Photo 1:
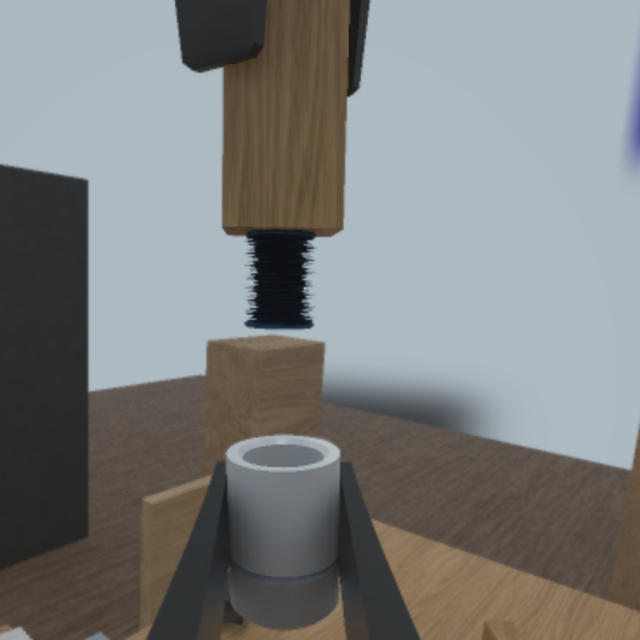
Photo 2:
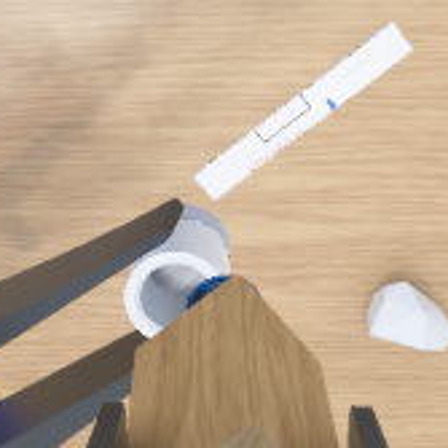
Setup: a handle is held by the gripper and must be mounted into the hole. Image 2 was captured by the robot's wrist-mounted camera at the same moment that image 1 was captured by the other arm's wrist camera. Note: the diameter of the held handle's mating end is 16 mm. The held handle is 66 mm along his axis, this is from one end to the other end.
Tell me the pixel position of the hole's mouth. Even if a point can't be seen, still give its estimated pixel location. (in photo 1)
(283, 451)
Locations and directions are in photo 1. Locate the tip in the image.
(279, 326)
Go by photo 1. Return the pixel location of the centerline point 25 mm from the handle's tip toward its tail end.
(281, 211)
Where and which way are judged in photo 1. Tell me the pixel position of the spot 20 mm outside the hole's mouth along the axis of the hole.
(282, 356)
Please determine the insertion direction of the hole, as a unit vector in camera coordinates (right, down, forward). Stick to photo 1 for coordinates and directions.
[0.01, 0.98, 0.19]
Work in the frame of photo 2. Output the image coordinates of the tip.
(225, 309)
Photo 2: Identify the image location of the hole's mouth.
(176, 299)
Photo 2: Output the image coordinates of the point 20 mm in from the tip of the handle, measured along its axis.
(228, 358)
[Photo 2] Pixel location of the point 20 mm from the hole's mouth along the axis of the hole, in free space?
(170, 341)
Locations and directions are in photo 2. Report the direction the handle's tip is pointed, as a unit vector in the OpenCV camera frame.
[0.01, -0.40, 0.92]
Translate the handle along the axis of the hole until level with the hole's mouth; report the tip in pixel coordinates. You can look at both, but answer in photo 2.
(226, 261)
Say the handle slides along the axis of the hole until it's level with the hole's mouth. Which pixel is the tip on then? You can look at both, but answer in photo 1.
(280, 431)
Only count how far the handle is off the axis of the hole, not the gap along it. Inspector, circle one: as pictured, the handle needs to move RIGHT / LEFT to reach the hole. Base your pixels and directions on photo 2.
Left
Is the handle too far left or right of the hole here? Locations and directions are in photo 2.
right
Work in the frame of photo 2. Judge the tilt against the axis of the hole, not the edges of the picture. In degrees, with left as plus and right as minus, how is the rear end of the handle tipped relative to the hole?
-2.3°
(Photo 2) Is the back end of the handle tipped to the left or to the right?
right
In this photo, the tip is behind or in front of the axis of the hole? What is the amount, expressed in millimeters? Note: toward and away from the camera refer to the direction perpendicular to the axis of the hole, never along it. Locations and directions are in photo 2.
10.5 mm in front
